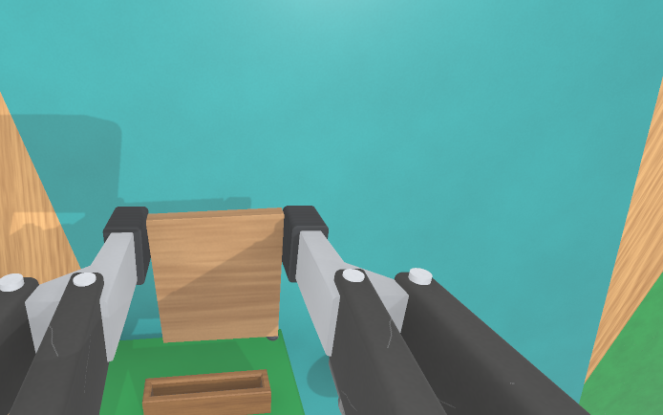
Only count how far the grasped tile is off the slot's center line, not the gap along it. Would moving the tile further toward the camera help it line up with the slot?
Yes
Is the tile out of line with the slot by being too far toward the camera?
No
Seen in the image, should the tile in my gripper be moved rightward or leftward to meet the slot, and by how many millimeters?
Leftward, 6.3 mm
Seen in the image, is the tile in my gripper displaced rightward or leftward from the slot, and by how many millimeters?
Rightward, 6.3 mm
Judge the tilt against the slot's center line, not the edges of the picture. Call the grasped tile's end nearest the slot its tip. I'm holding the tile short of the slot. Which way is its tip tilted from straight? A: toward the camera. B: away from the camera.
B
